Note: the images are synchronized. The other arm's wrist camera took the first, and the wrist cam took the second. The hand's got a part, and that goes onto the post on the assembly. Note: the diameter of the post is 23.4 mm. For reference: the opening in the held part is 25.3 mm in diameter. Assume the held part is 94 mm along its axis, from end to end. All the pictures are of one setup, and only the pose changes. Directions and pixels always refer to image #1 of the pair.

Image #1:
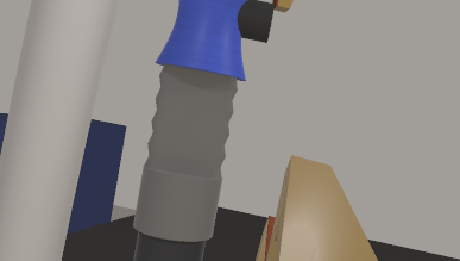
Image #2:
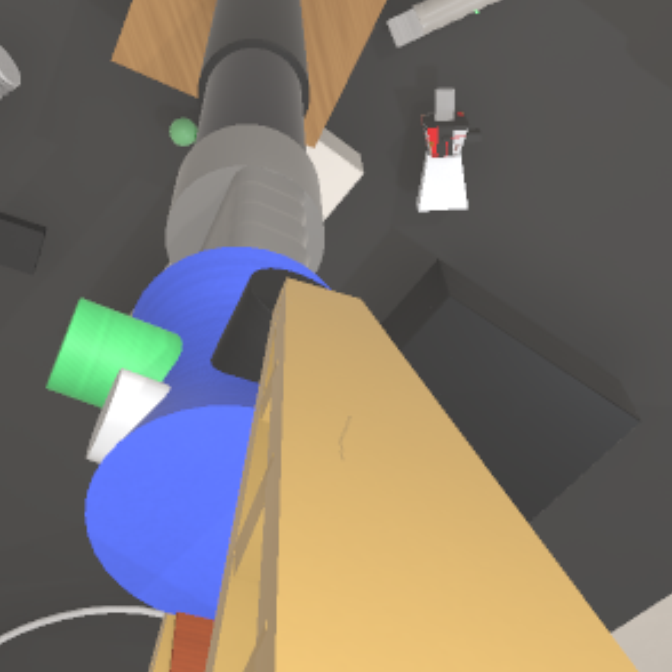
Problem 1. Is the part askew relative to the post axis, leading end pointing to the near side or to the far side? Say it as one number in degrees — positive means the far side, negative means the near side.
0
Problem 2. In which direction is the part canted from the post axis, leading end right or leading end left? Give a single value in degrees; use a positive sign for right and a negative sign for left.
0
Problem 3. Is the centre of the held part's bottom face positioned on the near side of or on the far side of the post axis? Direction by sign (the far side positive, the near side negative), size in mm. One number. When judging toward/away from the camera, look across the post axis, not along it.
0.0

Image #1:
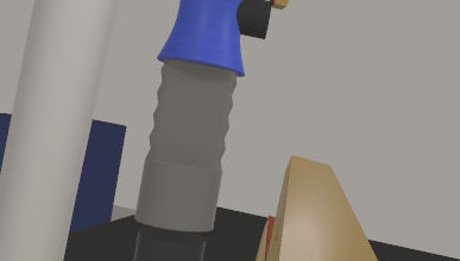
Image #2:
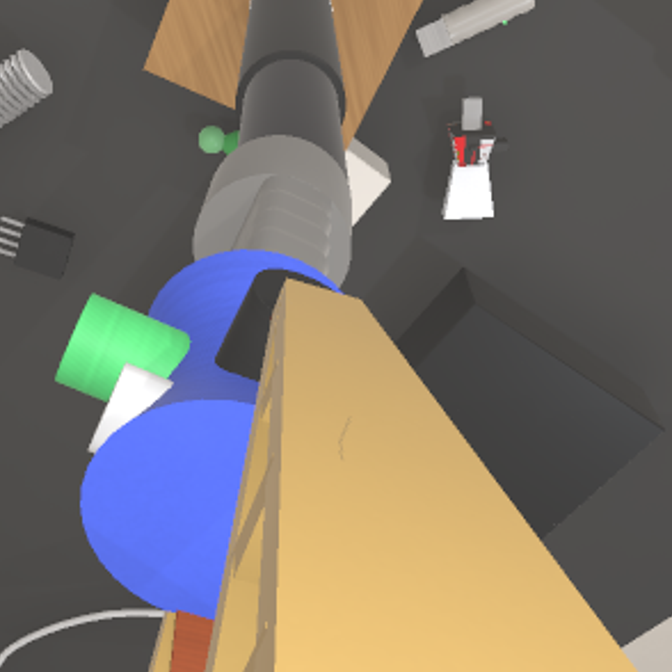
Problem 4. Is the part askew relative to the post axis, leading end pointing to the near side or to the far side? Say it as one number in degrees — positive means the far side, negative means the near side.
-4
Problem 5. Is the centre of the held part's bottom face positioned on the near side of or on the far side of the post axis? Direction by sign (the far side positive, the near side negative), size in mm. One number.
2.1

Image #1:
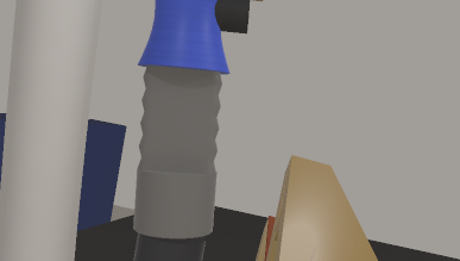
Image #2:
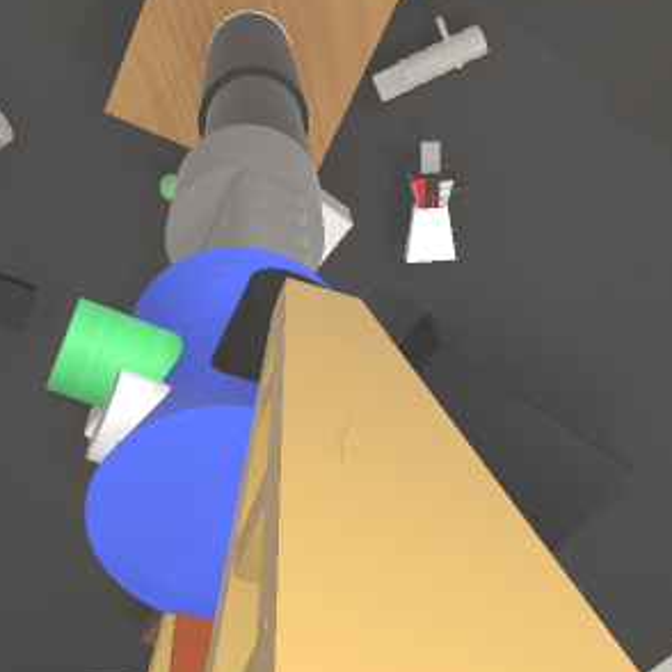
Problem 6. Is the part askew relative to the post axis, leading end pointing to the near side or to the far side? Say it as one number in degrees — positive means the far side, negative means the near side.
0
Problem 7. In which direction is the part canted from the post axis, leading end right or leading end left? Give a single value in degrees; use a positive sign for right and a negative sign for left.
6
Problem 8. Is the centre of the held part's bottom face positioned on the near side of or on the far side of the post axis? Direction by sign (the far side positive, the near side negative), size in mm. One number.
2.0

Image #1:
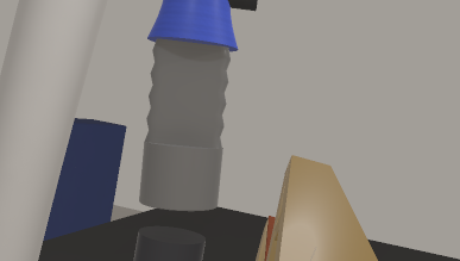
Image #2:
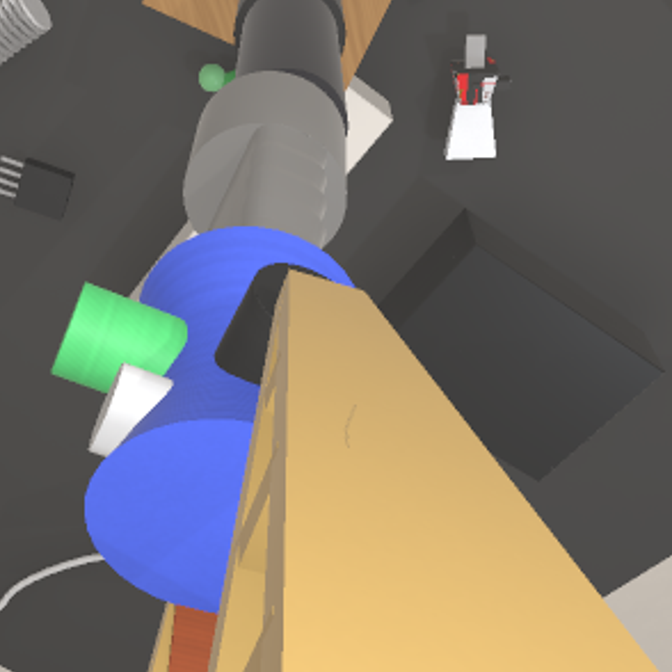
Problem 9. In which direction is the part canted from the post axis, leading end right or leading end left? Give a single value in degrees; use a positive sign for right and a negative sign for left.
5
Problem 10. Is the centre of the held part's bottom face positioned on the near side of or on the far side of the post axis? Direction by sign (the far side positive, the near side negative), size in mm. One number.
3.3

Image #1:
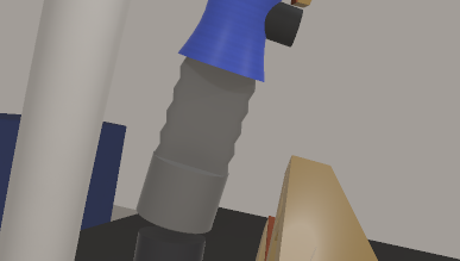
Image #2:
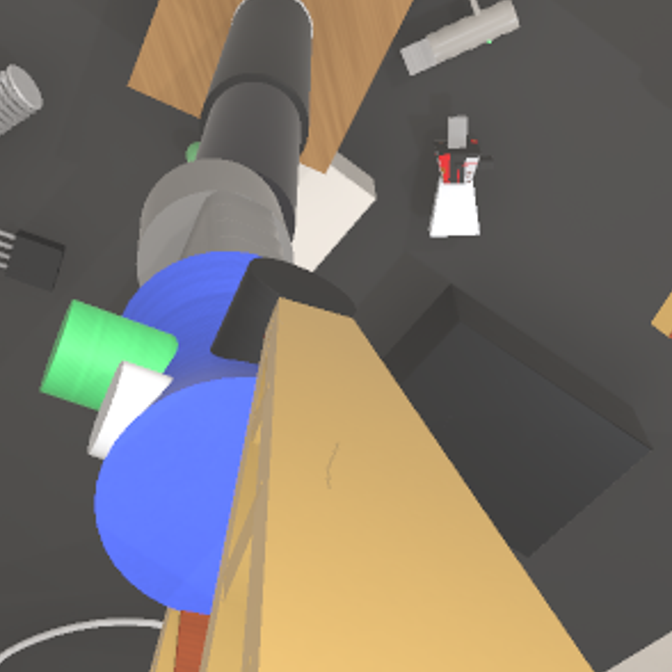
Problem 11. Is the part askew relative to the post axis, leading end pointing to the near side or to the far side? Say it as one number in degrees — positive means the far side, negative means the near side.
5
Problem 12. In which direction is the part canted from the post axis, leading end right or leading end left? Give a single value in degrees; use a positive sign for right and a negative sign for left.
-7
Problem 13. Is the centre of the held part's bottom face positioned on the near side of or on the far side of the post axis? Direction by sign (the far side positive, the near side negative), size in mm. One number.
4.5

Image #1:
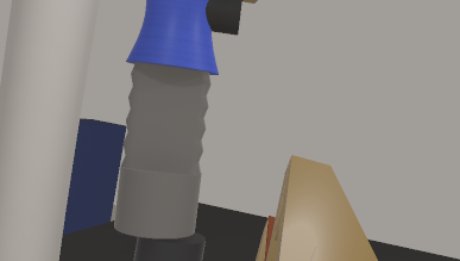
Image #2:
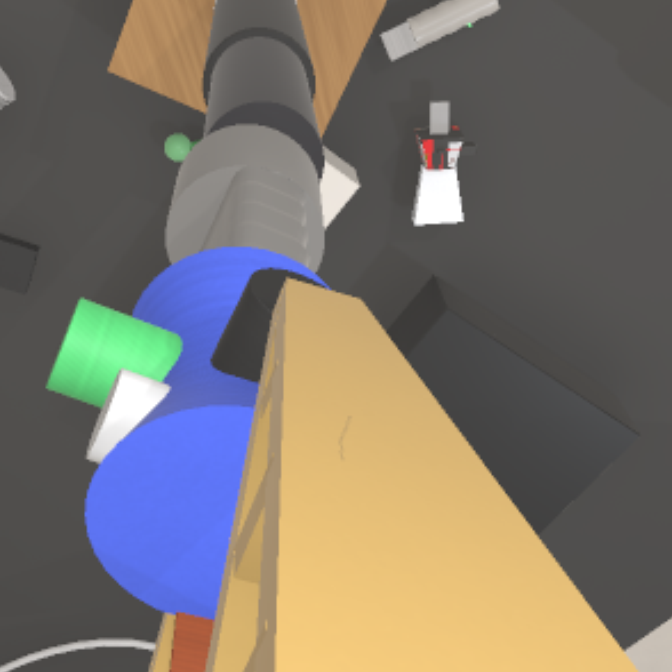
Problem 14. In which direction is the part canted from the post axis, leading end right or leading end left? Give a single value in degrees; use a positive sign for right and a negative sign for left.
3
